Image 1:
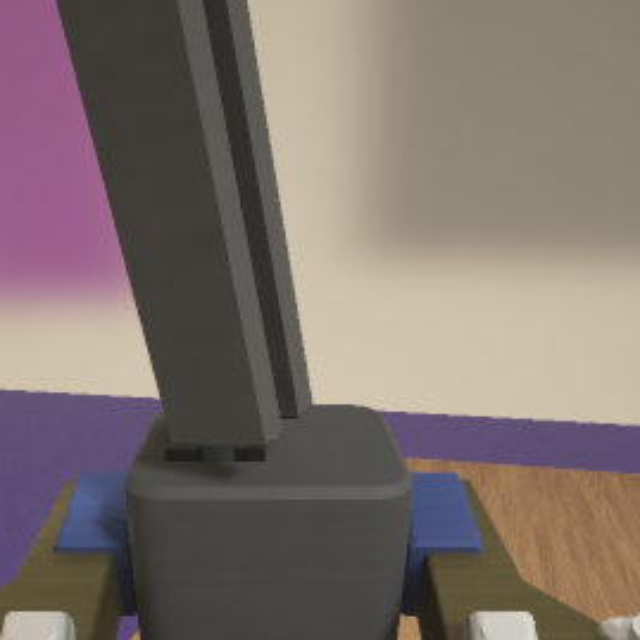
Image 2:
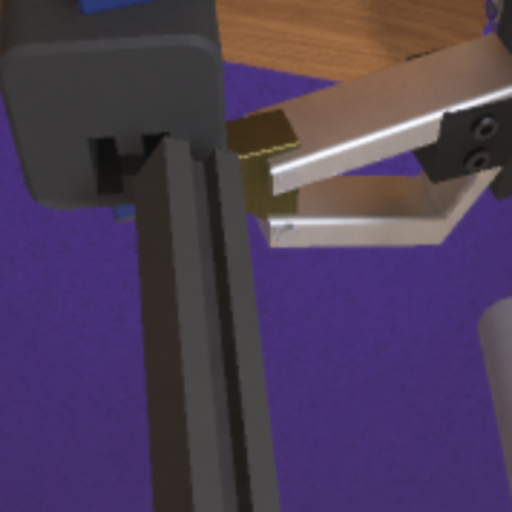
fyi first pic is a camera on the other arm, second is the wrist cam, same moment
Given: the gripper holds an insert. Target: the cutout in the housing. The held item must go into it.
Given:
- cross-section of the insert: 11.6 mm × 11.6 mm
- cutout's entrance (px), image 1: [216, 443]
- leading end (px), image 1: [244, 427]
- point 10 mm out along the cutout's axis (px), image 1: [213, 361]
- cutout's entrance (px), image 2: [132, 164]
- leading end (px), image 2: [185, 165]
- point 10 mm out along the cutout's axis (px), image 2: [135, 213]
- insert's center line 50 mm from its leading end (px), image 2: [214, 497]
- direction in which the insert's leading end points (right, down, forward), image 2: [-0.12, -0.89, 0.43]
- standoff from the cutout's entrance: 4.7 mm
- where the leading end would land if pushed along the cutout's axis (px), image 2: [182, 142]
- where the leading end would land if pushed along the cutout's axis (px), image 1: [245, 467]
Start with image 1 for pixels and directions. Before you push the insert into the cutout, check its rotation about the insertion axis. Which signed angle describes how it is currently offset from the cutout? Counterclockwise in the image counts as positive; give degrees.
-27°
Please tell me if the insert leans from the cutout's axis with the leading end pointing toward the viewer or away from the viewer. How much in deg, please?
toward, 1°
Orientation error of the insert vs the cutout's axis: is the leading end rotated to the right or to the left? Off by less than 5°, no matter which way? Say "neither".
right
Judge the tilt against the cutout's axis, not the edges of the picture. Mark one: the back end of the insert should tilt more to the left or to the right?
right
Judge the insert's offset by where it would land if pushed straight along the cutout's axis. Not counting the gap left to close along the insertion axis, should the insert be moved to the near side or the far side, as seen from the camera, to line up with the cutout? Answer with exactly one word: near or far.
far
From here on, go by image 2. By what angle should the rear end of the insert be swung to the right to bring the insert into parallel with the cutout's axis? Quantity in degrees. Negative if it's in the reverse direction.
0
